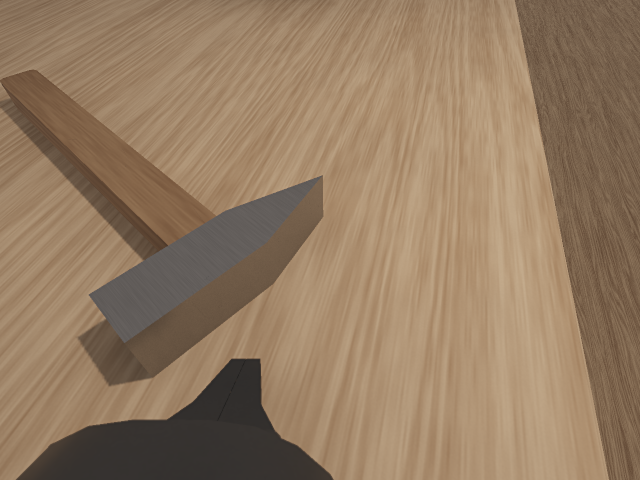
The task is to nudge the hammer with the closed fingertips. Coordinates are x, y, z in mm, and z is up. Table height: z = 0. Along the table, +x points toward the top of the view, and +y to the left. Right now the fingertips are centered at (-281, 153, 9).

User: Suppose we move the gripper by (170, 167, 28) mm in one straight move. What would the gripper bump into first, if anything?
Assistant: The hammer

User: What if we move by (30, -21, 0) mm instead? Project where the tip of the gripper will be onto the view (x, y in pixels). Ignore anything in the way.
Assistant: (308, 303)
